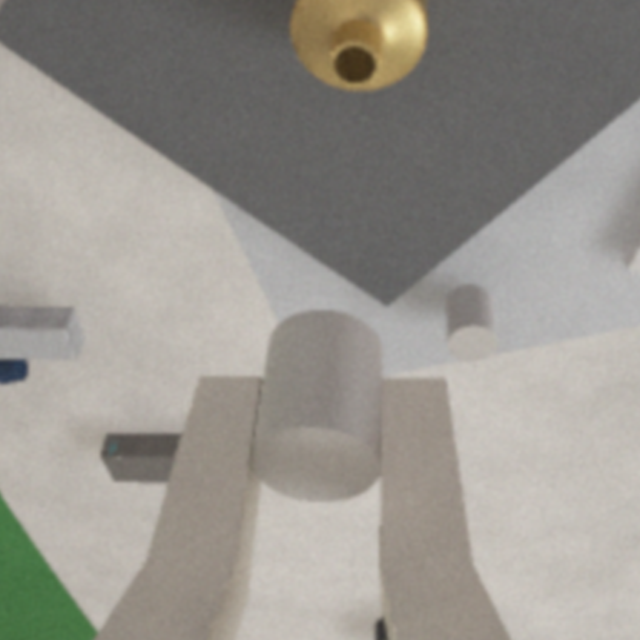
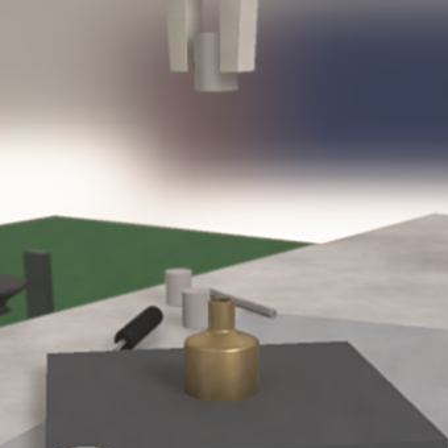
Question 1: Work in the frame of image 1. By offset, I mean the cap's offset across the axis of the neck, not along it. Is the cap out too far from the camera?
Yes
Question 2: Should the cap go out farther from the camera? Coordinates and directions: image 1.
No
